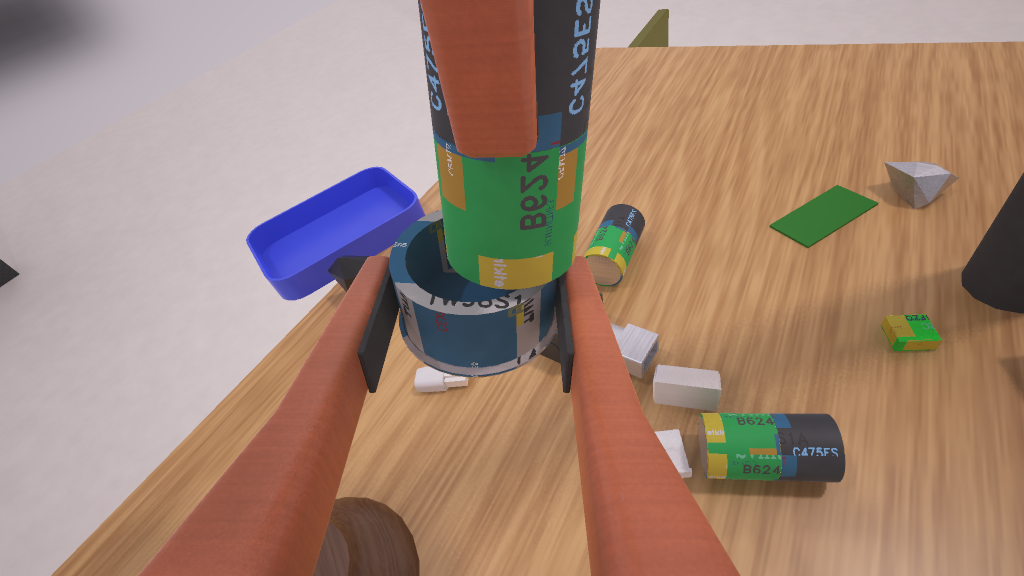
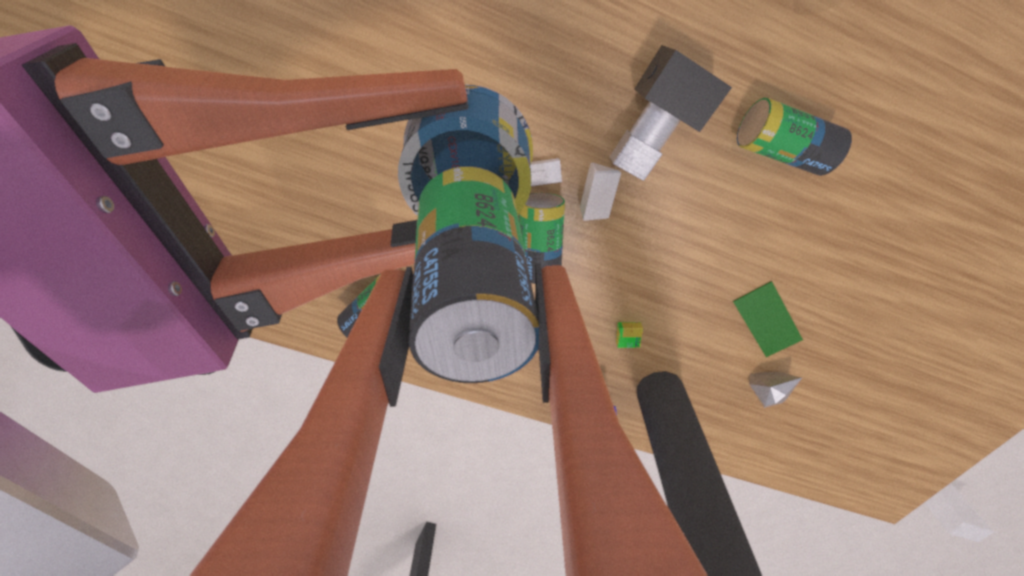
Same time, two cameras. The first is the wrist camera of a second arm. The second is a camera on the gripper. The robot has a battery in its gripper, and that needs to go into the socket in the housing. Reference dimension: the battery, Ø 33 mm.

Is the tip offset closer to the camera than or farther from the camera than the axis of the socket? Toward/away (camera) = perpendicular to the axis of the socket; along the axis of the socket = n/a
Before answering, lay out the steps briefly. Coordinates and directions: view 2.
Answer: View 2: tip at [467, 210], socket at [465, 181]
View 1: tip at [511, 249], socket at [474, 252]
Let g be the gap along the axis, d the offset away from view 2's camera, and s the offset to the right in view 2
s ≈ 1.8 mm
In view 2 it looks 9.3 mm out along the axis: 0.5 g + 0.87 d - 0.01 s = 9.3
In view 1 it looks 0.0 mm out along the axis: 0.76 g - 0.26 d + 0.6 s = 0.0
Solving: g = 1.9 mm, d = 9.6 mm
Final answer: Farther
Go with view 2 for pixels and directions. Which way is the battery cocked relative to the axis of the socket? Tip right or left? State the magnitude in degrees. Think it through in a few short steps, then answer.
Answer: Tip at [467, 210]
50 mm back along its center line: [474, 312]
If it were straight, that would be at [456, 314]
The difference has a component of 17.0 px right
At about 3.78 px/mm, that's 17.0 / 3.78 = 4.5 mm
Its rear end leans asin(4.5 / 50) = 5° that way, so its tip points left
Final answer: 5 degrees left
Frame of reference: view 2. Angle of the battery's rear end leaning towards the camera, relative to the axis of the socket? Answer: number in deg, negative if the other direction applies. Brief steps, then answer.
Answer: If it were straight, the battery would be seen about 33° from end-on
It's seen about 33° from end-on
Its rear end leans 33 - 33 = 0°
Final answer: 0
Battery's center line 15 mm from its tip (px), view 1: [510, 197]
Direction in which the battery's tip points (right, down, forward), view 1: [0.00, 0.76, 0.65]
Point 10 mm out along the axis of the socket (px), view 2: [463, 198]
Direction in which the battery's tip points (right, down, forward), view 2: [-0.11, -0.67, 0.73]
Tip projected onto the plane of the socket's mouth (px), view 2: [467, 207]
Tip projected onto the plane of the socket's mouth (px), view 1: [511, 254]
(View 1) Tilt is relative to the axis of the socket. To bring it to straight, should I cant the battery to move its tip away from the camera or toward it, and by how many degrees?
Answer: Tip away from the camera, 5°
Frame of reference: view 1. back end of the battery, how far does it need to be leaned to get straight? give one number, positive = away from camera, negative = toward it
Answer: -5°
